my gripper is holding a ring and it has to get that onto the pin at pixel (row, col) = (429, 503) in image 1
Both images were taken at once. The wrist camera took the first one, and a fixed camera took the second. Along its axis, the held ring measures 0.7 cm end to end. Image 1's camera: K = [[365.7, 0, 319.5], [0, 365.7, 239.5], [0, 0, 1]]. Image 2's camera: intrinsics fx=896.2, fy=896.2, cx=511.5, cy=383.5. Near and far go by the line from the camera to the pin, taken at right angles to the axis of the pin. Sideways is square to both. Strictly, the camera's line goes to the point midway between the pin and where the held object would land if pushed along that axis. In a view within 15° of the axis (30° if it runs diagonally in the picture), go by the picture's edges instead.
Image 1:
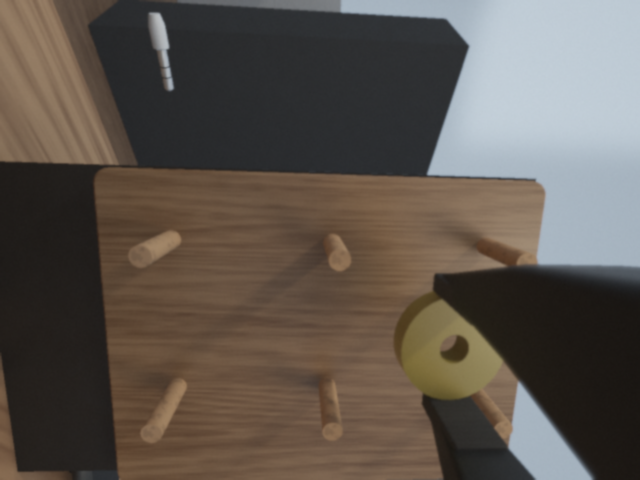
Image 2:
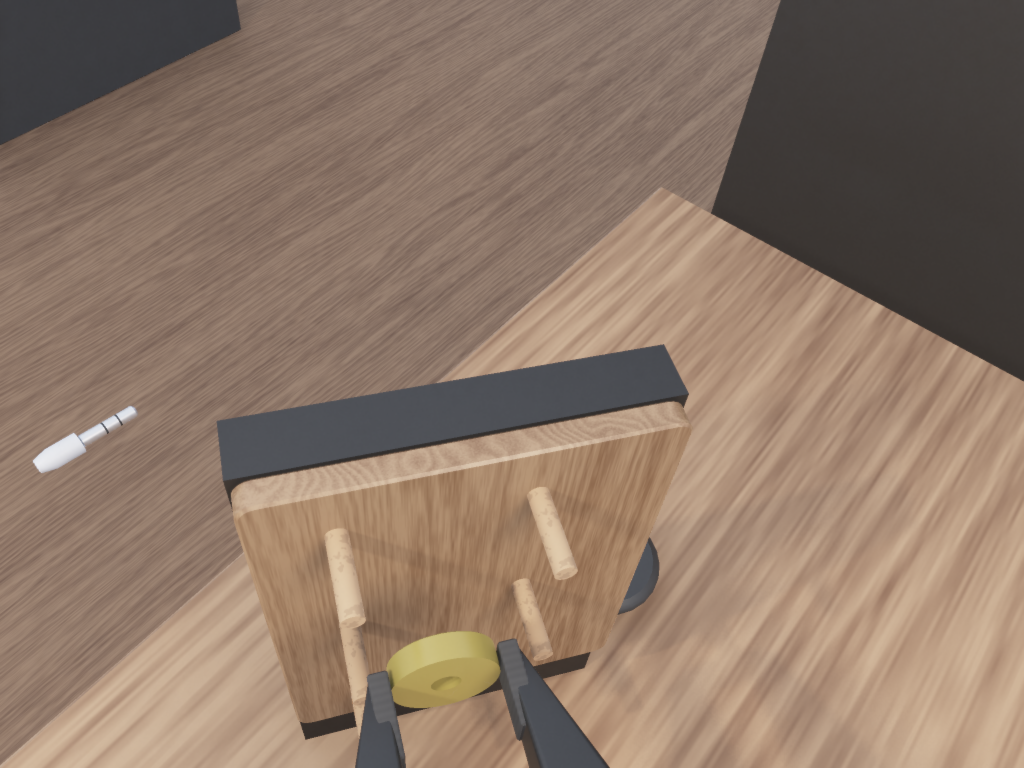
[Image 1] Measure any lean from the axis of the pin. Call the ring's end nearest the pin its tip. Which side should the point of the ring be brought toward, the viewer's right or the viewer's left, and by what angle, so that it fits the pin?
The viewer's right, 3°
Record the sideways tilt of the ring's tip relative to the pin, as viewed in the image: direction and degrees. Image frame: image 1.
Left, 3°
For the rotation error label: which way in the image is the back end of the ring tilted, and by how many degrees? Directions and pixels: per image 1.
Right, 3°
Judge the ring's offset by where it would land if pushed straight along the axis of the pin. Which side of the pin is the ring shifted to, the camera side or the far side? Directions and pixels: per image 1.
The camera side, 41.3 mm.
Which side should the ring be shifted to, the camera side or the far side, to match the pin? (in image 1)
The far side, 41.3 mm.
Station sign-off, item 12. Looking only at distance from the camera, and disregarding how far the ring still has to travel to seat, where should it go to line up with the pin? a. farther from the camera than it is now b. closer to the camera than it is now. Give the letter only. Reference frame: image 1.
a
